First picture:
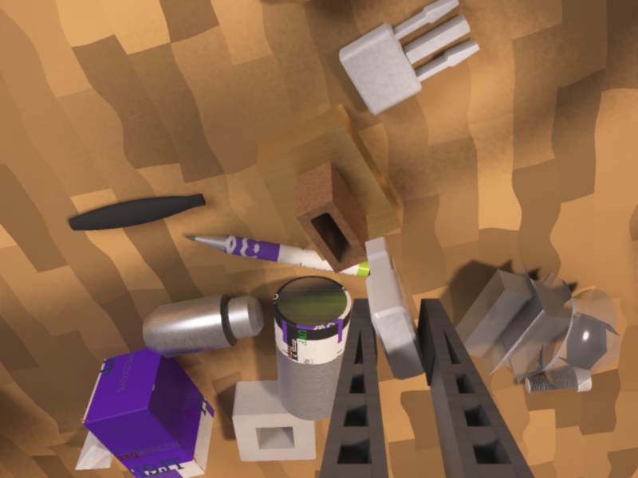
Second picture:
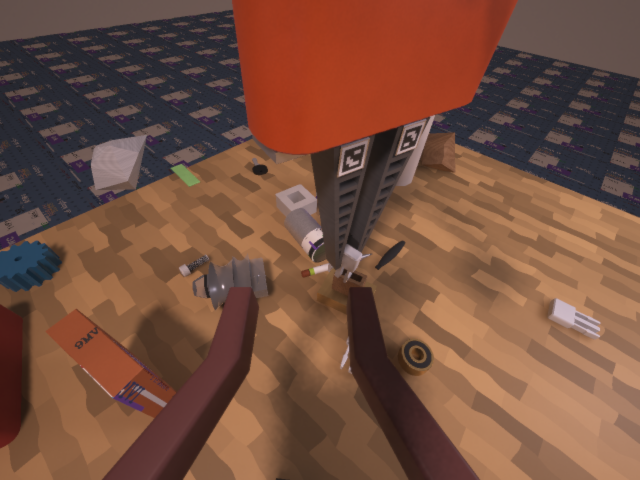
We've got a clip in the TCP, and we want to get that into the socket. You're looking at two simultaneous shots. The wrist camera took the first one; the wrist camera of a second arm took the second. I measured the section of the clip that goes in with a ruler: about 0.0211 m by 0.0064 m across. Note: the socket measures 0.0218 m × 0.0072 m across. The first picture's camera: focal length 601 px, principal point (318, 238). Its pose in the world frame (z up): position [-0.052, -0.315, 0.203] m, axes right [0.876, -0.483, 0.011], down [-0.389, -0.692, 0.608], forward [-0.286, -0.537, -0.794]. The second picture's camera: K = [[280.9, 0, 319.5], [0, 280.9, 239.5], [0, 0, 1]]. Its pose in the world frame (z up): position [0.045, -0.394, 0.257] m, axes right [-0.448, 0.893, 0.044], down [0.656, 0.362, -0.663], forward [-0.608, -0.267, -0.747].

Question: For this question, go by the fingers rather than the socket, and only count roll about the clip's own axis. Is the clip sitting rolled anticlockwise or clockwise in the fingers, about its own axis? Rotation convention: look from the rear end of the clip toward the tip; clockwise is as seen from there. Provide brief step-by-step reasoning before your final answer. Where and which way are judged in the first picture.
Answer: Across its tip, its midline runs from (373, 265) to (392, 259)
Square in the fingers, that would run from (373, 262) to (393, 262)
So it's rolled about 20° anticlockwise
Final answer: anticlockwise
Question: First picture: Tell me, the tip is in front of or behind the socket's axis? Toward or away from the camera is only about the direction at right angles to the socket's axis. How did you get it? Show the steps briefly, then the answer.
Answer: The first picture: tip at (383, 262), socket at (334, 238)
The second picture: tip at (338, 274), socket at (350, 274)
Let g be the gap along the axis, d the offset away from the first picture's camera, and s the offset to the right in the first picture
s ≈ 15.3 mm
In the first picture it looks 8.5 mm out along the axis: 0.61 g + 0.79 d - 0.05 s = 8.5
In the second picture it looks -10.7 mm across the axis (right is positive): -0.83 d - 0.56 s = -10.7
Solving: g = 11.9 mm, d = 2.6 mm
Final answer: behind
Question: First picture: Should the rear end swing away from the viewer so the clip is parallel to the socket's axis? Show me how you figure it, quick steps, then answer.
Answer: Tip at (383, 262)
30 mm back along its center line: (394, 320)
If it were straight, that would be at (393, 329)
The difference has a component of 8.5 px toward the viewer
At about 2.48 px/mm, that's 8.5 / 2.48 = 3.4 mm
Its rear end leans asin(3.4 / 30) = 7° that way, so its tip points away from the viewer
Final answer: yes
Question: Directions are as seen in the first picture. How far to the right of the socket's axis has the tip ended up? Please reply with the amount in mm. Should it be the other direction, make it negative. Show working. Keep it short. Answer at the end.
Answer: Tip at (383, 262), socket at (334, 238)
Gap along the axis ≈ 12.0 mm
Pushed straight in, it lands at (379, 240)
Its miss has a component of 45.2 px to the right
Scale that way ≈ 2.95 px/mm
Offset = 45.2 / 2.95 = 15.3 mm
Final answer: 15.3
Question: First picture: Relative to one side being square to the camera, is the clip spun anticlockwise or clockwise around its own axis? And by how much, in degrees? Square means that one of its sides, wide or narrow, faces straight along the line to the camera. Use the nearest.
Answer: anticlockwise, 7°
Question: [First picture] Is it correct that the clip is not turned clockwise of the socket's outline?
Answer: No
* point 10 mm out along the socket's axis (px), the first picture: (335, 257)
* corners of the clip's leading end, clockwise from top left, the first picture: (364, 242), (384, 236), (400, 282), (382, 287)
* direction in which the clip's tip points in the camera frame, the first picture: [-0.02, -0.51, 0.86]
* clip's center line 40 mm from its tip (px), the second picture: (346, 249)
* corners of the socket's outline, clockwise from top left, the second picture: (341, 267), (363, 276), (360, 282), (338, 273)
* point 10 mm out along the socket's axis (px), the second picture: (352, 268)
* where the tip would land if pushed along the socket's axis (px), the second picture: (337, 282)
